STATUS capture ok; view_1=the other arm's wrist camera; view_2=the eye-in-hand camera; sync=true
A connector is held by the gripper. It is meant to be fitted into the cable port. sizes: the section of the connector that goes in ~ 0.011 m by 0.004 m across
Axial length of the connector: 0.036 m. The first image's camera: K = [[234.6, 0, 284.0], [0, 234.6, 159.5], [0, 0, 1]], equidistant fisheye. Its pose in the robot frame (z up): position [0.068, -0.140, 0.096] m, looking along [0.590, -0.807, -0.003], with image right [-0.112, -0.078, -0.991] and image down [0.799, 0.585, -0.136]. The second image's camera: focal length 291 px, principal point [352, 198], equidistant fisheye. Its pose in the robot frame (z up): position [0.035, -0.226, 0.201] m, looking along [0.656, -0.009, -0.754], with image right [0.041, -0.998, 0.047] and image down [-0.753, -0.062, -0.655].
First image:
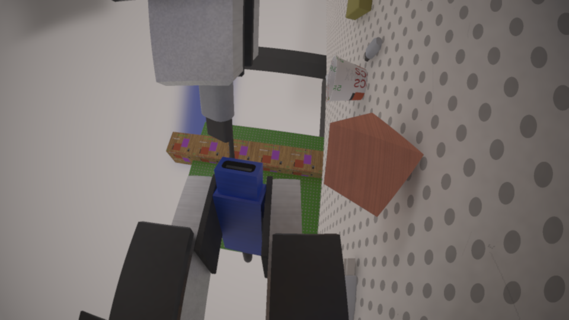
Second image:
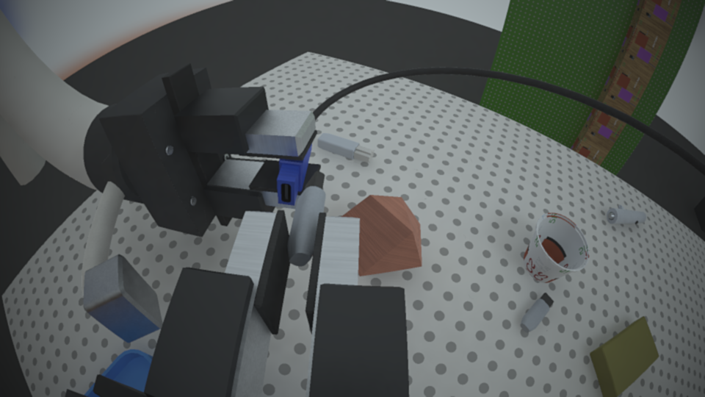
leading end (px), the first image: [219, 136]
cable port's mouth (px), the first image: [238, 166]
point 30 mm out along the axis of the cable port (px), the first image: [233, 74]
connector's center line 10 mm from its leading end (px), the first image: [217, 112]
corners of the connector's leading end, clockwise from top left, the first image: [206, 134], [214, 130], [233, 139], [226, 144]
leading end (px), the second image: [314, 180]
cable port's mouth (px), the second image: [286, 193]
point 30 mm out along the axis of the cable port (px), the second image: [270, 252]
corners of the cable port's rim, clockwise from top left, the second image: [280, 182], [291, 184], [291, 203], [281, 201]
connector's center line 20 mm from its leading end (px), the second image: [307, 220]
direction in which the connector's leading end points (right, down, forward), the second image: [0.05, -0.72, 0.69]
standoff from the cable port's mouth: 2 mm
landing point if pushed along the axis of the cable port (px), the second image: [315, 176]
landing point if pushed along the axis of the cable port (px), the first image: [220, 142]
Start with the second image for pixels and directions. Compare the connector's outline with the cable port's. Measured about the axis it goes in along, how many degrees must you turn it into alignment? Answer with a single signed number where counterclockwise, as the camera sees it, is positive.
+24 degrees
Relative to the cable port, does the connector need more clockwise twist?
No.
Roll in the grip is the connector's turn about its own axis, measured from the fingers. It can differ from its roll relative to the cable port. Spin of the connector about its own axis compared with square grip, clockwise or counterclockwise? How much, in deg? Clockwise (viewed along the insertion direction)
30° clockwise
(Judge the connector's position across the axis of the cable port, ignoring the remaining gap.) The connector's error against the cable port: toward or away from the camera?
Toward
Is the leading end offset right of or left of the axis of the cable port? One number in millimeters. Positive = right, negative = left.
10
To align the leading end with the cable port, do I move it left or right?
left
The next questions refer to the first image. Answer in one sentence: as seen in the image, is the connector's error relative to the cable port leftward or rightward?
Its error is leftward.
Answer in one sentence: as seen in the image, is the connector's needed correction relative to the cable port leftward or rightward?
Its needed correction is rightward.
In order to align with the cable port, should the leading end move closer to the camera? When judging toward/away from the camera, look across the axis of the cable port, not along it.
yes
